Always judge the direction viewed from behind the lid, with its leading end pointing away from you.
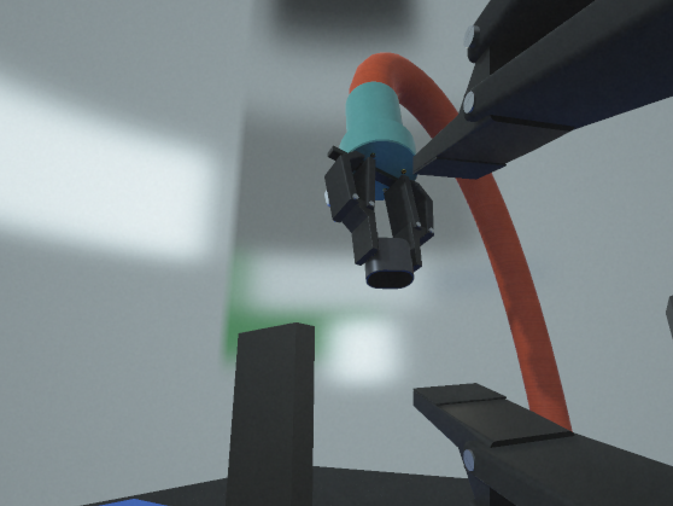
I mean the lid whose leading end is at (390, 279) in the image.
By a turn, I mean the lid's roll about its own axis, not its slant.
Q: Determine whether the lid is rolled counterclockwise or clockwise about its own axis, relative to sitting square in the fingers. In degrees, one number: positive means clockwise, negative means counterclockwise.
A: 28
